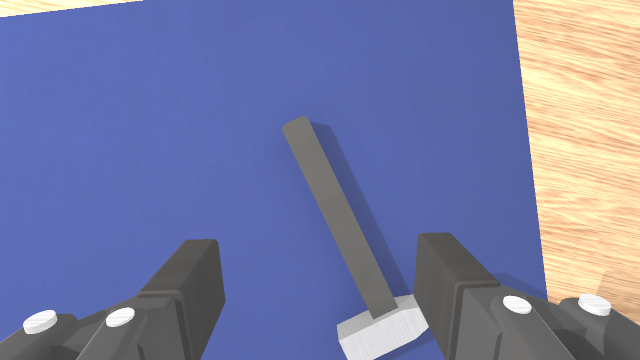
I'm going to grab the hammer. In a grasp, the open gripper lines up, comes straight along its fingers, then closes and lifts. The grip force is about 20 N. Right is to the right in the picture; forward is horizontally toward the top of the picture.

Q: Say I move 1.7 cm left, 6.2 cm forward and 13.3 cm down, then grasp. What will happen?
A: It swings in the fingers, since they grip too far from its center of mass.

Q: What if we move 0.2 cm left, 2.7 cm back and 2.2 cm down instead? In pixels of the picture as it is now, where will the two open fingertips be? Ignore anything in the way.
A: (235, 322) and (390, 317)

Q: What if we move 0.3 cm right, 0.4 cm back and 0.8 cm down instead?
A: (239, 276) and (416, 271)

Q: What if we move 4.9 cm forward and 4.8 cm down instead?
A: (253, 136) and (382, 133)

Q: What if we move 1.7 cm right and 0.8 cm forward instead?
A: (276, 246) and (468, 241)

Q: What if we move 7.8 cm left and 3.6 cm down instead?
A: (67, 246) and (208, 242)

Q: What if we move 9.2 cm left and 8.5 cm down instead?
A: (112, 227) and (215, 224)
